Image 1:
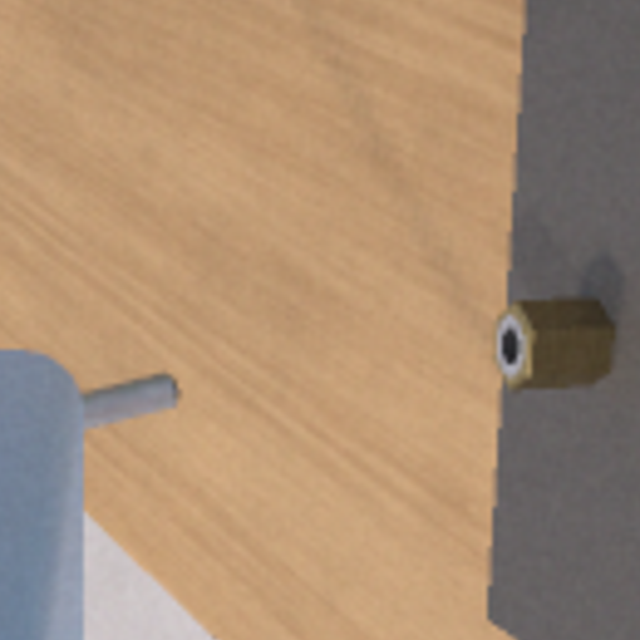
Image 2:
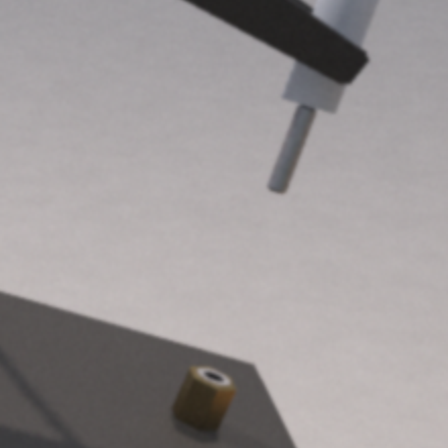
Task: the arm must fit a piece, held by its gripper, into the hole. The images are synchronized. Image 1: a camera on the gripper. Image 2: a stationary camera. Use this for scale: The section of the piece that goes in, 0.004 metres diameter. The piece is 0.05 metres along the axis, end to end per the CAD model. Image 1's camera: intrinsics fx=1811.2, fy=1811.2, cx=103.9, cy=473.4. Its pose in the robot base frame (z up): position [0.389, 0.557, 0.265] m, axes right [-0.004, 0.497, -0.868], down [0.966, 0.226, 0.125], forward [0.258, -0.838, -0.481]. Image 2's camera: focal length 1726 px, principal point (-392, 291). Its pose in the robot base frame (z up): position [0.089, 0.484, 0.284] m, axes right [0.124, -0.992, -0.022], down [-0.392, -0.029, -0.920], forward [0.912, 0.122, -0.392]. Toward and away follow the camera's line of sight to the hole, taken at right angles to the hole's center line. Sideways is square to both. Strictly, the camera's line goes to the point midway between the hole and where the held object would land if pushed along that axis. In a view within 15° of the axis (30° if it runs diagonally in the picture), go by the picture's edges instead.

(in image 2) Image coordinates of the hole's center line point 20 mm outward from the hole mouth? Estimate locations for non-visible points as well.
(252, 293)
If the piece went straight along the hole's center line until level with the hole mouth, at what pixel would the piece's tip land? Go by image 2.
(196, 367)
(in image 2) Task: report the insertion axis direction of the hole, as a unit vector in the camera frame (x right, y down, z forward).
[-0.25, 0.88, 0.41]
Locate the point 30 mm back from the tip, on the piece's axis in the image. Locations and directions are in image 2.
(330, 48)
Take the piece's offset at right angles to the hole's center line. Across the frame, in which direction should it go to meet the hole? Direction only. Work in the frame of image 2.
right
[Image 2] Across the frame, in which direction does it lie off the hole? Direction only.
left
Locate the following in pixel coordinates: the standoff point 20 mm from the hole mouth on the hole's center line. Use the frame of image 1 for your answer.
(347, 353)
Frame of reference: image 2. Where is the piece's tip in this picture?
(275, 192)
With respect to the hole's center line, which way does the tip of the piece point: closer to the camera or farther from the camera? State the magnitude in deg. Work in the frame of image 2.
closer, 11.0°
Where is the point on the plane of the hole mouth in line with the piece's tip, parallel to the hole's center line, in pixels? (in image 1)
(523, 370)
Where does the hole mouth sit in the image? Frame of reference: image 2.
(213, 376)
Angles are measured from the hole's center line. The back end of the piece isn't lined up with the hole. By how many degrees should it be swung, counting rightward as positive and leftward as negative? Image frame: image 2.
+3.4°
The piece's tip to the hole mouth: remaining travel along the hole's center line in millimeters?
41.2 mm
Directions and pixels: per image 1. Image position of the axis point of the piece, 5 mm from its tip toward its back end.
(131, 399)
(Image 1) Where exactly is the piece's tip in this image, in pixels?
(175, 388)
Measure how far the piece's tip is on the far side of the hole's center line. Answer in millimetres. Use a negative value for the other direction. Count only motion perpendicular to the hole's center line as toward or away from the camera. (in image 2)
+1.0
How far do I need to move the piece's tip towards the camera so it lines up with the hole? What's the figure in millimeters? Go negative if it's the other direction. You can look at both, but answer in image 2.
+1.0
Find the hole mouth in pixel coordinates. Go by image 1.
(510, 346)
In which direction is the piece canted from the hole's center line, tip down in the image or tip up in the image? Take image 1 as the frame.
up
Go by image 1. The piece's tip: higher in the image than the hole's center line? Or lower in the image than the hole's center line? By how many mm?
lower, 2.9 mm
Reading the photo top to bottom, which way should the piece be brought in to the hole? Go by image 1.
Toward the top
